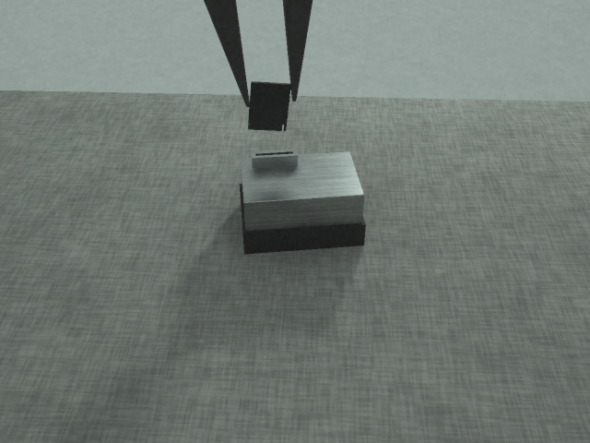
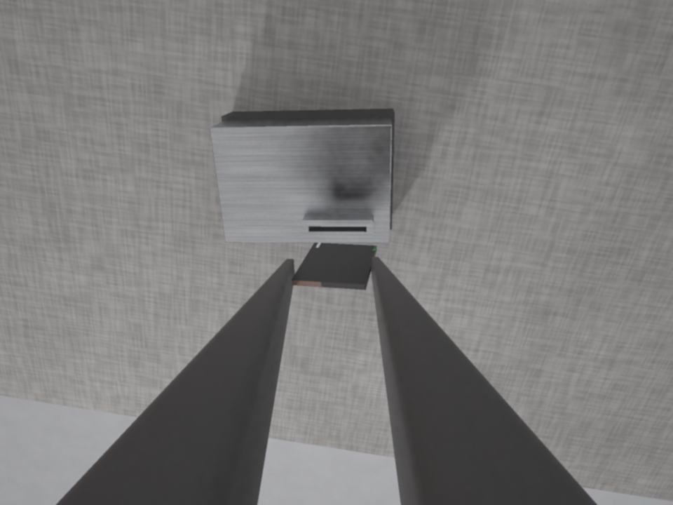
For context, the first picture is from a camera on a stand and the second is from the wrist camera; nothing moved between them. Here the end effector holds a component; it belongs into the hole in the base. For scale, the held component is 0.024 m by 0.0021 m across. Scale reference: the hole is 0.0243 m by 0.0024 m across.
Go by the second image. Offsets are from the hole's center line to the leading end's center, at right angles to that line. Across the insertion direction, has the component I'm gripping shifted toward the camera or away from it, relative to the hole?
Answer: It has shifted toward the camera.
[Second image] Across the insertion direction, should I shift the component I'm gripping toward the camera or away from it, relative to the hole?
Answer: I should shift it away from the camera.
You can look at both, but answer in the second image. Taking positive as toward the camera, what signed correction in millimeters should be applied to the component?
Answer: -0.7 mm
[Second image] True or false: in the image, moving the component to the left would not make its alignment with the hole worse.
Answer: True
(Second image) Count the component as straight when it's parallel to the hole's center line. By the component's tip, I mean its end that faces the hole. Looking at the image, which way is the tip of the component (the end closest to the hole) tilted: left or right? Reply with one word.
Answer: right
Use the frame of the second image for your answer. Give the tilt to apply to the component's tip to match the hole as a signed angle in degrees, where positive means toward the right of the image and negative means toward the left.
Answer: -6°
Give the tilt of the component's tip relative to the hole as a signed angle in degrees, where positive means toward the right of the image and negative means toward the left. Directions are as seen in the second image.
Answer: +6°
